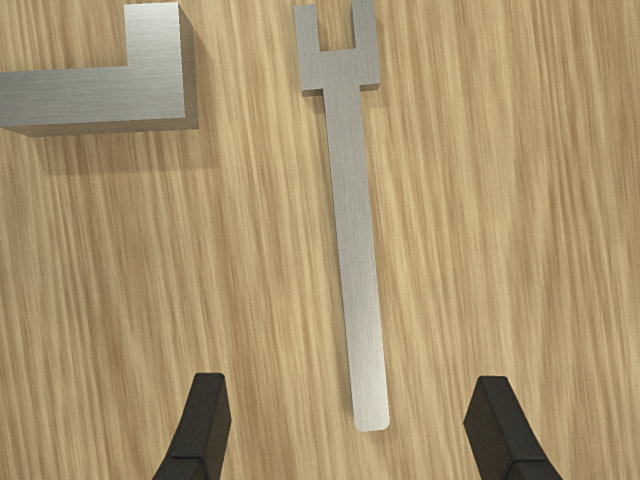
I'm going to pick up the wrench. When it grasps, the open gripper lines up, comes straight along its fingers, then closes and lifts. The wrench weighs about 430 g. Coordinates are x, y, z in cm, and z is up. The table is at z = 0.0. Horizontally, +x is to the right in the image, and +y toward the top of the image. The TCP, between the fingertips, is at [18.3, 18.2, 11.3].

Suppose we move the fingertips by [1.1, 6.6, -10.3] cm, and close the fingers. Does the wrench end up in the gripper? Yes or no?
Yes
